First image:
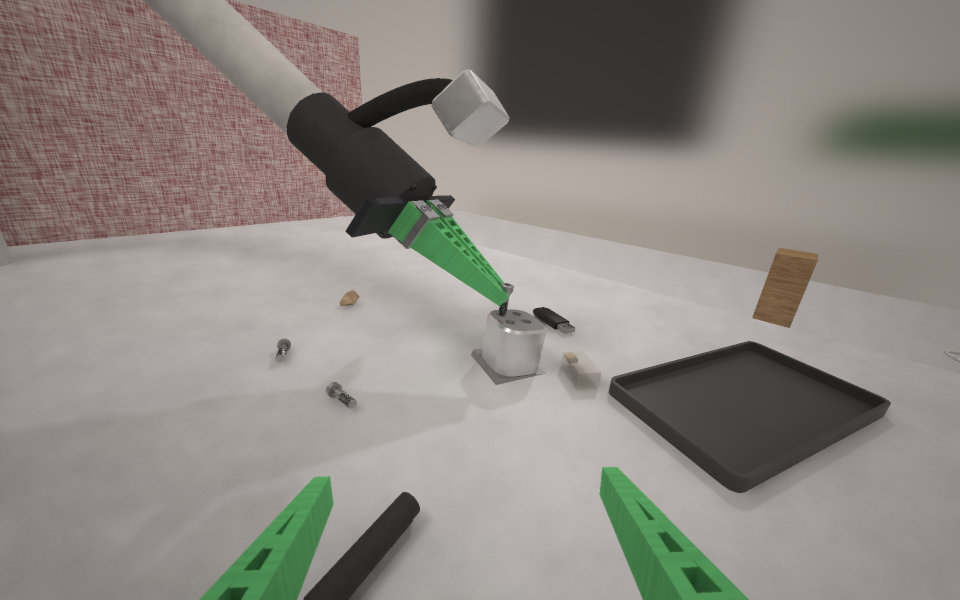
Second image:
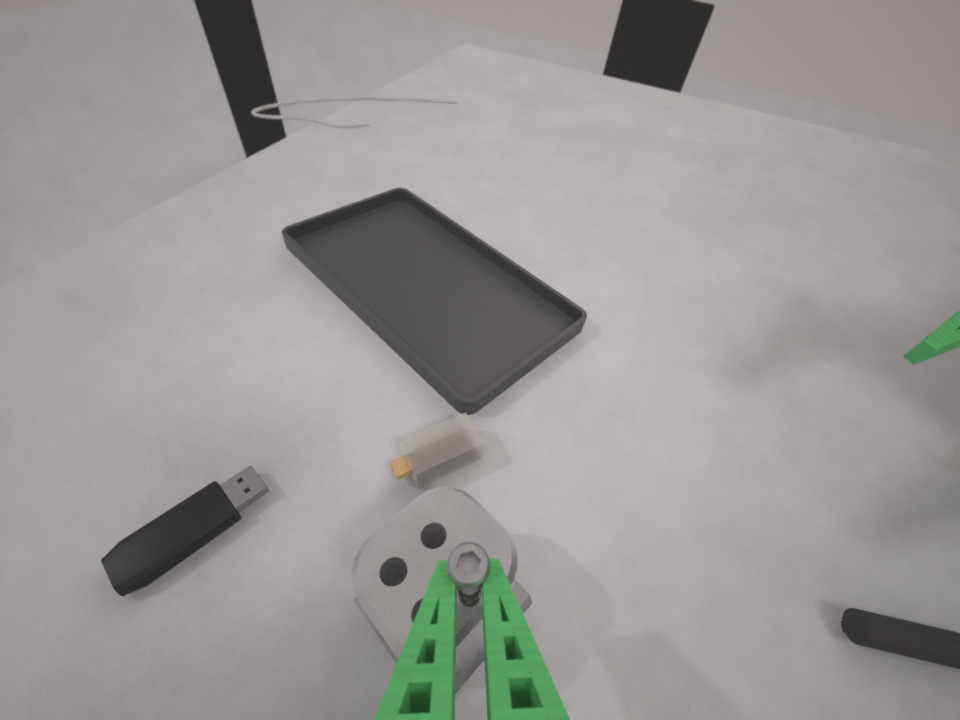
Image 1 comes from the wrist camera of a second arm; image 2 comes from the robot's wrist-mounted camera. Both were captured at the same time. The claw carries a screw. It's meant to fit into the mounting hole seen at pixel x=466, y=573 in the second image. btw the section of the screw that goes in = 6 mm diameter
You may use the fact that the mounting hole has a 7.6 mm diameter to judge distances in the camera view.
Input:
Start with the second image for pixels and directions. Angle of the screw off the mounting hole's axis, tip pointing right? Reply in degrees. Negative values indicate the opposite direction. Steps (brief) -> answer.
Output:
Tip at x=469, y=595
20 mm back along its center line: x=468, y=568
If it were straight, that would be at x=468, y=568
The difference has a component of 0.0 px right
At about 4.55 px/mm, that's 0.0 / 4.55 = 0.0 mm
Its tail end leans asin(0.0 / 20) = 0° that way
Final answer: 0

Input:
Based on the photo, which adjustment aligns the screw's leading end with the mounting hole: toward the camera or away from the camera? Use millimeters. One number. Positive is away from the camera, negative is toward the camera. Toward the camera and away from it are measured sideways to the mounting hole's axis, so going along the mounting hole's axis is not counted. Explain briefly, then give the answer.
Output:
The second image: tip at x=469, y=595, mounting hole at x=466, y=573
The first image: tip at x=501, y=315, mounting hole at x=509, y=322
Let g be the gap along the axis, d the offset away from the second image's camera, and s the offset to the right in the second image
s ≈ 0.6 mm
In the second image it looks -5.1 mm out along the axis: 0.3 g + 0.95 d - 0.01 s = -5.1
In the first image it looks 3.6 mm out along the axis: 0.93 g - 0.05 d - 0.37 s = 3.6
Solving: g = 3.8 mm, d = -6.5 mm
Final answer: 6.5
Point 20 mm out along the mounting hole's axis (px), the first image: x=515, y=296
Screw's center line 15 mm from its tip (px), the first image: x=505, y=295
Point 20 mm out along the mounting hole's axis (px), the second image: x=465, y=544
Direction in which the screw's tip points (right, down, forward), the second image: [-0.02, 0.70, 0.72]
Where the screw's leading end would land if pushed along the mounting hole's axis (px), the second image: x=469, y=599
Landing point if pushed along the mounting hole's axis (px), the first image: x=501, y=320
